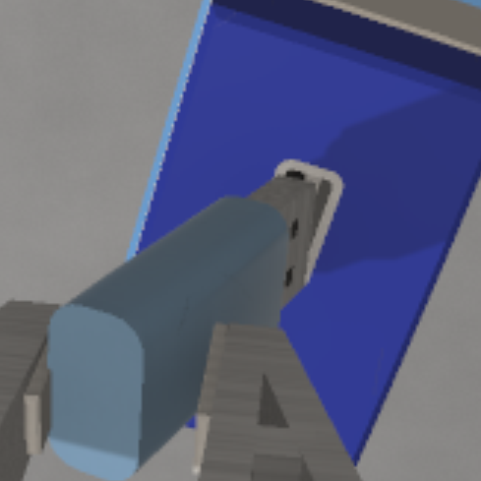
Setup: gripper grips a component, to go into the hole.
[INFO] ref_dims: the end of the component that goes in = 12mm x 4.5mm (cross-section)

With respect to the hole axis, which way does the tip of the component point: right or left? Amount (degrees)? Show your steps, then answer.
Tip at (291, 231)
30 mm back along its center line: (160, 340)
If it were straight, that would be at (275, 388)
The difference has a component of 120.3 px left
At about 11.93 px/mm, that's 120.3 / 11.93 = 10.1 mm
Its tail end leans asin(10.1 / 30) = 20° that way, so its tip points right
Final answer: right, 20 degrees

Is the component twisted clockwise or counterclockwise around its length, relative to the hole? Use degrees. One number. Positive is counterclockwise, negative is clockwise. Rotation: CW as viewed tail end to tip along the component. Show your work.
Across its tip, its midline runs from (272, 226) to (311, 236)
Matched to the hole, that would run from (273, 222) to (310, 240)
So it's rolled about 13° counterclockwise
Final answer: 13

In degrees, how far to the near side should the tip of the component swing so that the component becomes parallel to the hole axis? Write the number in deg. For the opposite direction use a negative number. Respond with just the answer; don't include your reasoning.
5

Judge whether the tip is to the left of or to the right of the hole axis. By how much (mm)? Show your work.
Tip at (291, 231), hole at (292, 226)
Gap along the axis ≈ 1.3 mm
Pushed straight in, it lands at (292, 226)
Its miss has a component of 0.5 px left
Scale that way ≈ 9.36 px/mm
Offset = 0.5 / 9.36 = 0.1 mm
Final answer: left, 0.1 mm
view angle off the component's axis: 29 degrees
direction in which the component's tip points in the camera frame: [0.37, -0.26, 0.89]
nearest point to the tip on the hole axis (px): (292, 231)
